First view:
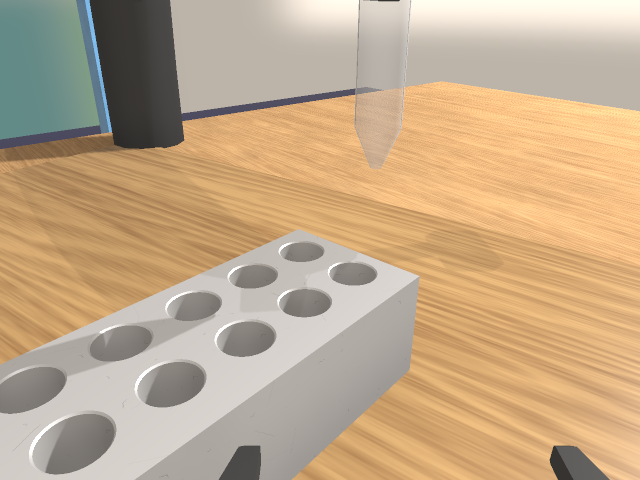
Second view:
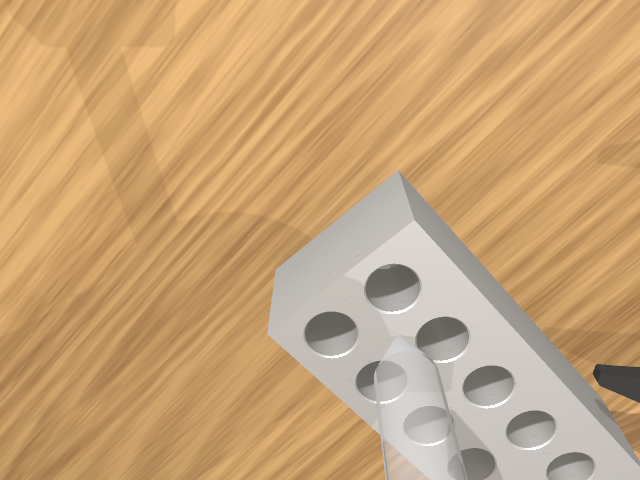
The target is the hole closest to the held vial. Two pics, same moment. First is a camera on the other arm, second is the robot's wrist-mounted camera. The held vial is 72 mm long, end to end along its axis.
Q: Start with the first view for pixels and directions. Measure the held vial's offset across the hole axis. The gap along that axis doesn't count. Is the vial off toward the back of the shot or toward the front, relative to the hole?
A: Toward the back

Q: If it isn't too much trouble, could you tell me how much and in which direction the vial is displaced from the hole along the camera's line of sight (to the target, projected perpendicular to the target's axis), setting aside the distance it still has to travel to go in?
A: 5 mm away from the camera

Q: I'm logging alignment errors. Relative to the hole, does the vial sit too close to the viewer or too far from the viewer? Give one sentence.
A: It sits too far from the viewer.

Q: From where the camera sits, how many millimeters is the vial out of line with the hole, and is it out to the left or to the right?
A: 7 mm, to the right

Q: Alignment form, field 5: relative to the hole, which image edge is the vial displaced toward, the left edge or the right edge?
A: Right edge

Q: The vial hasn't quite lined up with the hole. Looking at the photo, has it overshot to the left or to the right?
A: It has overshot to the right.
